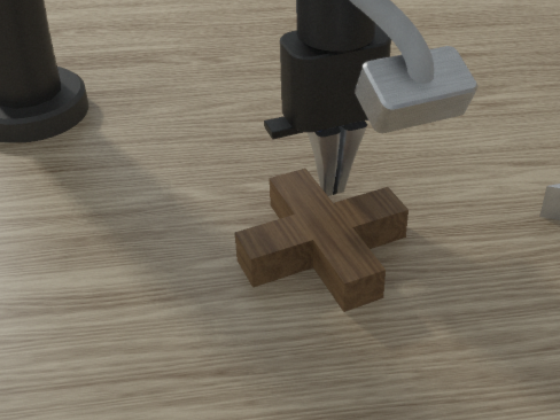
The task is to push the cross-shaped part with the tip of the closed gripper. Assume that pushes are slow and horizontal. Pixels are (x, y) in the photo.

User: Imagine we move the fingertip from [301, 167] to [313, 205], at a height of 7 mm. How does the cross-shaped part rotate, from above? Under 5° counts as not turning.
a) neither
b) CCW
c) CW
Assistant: a
